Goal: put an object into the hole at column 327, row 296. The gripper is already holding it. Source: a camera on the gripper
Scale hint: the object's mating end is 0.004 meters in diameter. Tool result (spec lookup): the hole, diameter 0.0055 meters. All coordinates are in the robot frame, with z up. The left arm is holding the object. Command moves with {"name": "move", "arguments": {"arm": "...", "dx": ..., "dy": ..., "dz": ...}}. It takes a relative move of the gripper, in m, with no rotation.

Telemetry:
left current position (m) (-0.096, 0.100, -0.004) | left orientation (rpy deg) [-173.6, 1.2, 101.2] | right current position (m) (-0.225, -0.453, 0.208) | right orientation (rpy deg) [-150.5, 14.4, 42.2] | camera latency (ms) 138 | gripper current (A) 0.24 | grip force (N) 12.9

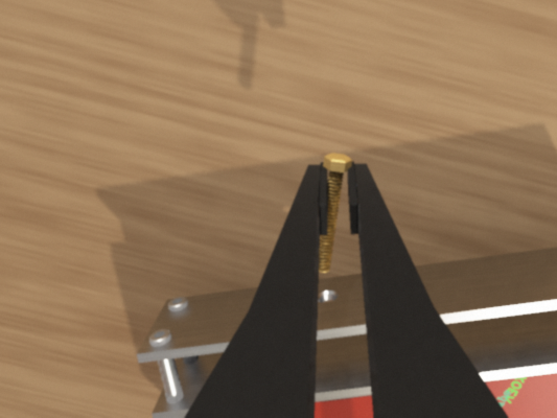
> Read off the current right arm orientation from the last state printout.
[-150.5, 14.4, 42.2]
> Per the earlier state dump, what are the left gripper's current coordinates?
(-0.096, 0.100, -0.004)
